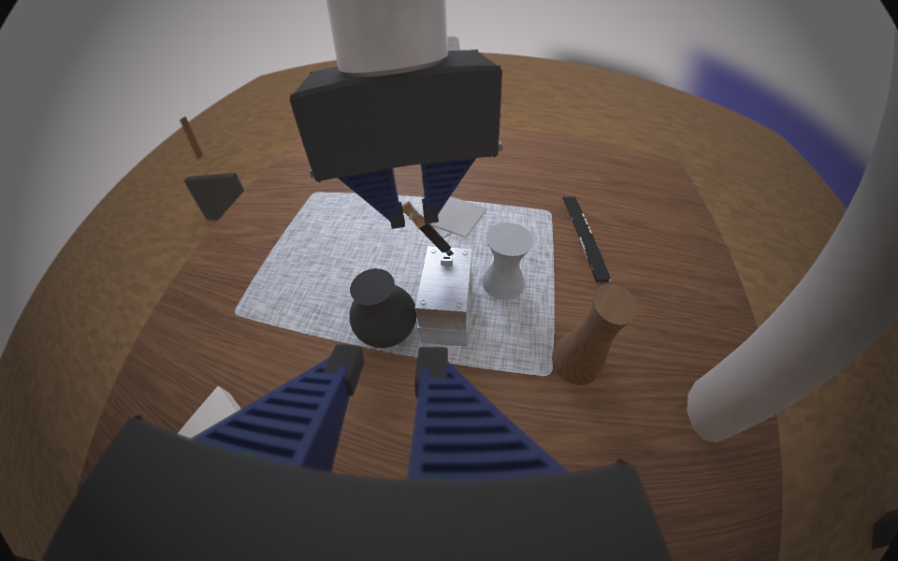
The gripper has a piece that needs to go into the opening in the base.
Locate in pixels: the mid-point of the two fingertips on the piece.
[414, 222]

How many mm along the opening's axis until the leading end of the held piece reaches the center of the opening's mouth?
8.0 mm

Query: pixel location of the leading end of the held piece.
[451, 254]

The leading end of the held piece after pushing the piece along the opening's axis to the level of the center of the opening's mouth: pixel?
[451, 261]

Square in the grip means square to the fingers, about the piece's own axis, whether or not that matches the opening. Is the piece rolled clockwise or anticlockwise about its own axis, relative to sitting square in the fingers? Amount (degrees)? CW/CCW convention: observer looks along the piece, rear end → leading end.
Unclear from this view: somewhere between 31° clockwise and 21° anticlockwise. I'd look again from closer, or from another side.

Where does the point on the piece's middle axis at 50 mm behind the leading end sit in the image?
[410, 211]

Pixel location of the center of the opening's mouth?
[446, 257]

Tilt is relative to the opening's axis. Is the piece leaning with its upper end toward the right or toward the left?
Its upper end is leaning toward the left.

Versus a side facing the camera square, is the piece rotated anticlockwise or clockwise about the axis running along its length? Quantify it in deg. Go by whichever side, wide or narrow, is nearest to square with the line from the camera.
Unclear from this view: somewhere between 43° clockwise and 8° anticlockwise. A closer look or another angle would help.

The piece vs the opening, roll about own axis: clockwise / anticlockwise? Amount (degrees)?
Unclear from this view: somewhere between 14° clockwise and 38° anticlockwise. A closer look or another angle would help.

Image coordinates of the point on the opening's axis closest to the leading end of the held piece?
[446, 251]

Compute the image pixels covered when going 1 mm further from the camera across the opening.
0.9

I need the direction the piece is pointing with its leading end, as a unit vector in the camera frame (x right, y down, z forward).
[0.57, 0.56, 0.60]

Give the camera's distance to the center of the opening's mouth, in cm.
25.6 cm

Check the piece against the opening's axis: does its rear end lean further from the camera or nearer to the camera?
Further

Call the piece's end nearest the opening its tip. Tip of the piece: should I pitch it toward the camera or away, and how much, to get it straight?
Away, 6°

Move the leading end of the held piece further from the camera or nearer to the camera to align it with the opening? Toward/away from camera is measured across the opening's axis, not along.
Further

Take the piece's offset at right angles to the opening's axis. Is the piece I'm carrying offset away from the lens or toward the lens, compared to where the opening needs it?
It's offset toward the lens.
